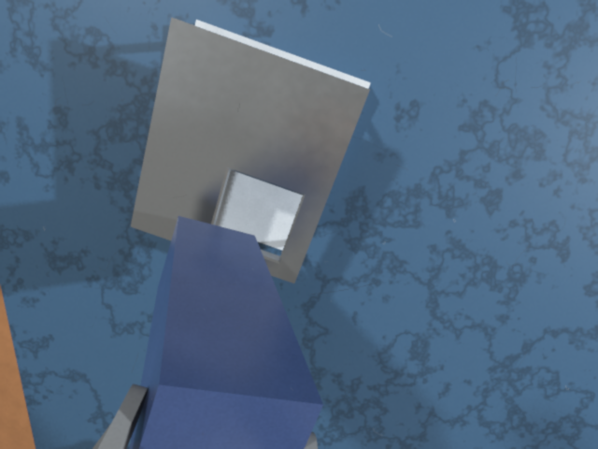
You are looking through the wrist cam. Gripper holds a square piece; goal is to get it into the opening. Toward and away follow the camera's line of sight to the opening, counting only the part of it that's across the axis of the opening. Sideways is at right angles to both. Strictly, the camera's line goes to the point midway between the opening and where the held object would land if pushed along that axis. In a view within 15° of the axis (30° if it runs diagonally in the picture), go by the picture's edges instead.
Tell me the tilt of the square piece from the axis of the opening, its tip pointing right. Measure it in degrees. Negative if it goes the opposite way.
-15
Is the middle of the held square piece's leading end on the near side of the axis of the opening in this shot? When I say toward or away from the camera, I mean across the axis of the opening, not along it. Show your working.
Tip at (206, 260), opening at (254, 217)
Gap along the axis ≈ 14.0 mm
Pushed straight in, it lands at (214, 249)
Its miss has a component of 47.8 px to the far side
Scale that way ≈ 1.71 px/mm
Offset = 47.8 / 1.71 = 28.0 mm
So: No
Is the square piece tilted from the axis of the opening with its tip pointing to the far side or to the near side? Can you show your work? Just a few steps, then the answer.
Tip at (206, 260)
50 mm back along its center line: (210, 313)
If it were straight, that would be at (168, 317)
The difference has a component of 20.5 px to the near side
At about 2.11 px/mm, that's 20.5 / 2.11 = 9.7 mm
Its back end leans asin(9.7 / 50) = 11° that way, so its tip points to the far side
So: Far side
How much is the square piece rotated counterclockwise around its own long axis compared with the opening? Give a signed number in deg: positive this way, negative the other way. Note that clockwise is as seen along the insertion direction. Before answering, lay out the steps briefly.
Across its tip, its midline runs from (167, 252) to (243, 269)
Matched to the opening, that would run from (167, 252) to (243, 268)
So it's rolled about 1° clockwise
So: -1
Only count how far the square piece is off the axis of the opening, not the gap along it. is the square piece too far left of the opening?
yes
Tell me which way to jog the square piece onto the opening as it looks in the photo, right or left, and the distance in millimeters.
Right, 9.0 millimeters
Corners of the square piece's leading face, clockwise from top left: (178, 215), (254, 235), (232, 301), (157, 286)
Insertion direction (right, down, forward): [0.10, -0.35, 0.93]
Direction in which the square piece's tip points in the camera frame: [-0.23, -0.32, 0.92]
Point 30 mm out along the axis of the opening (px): (241, 240)
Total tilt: 19 degrees
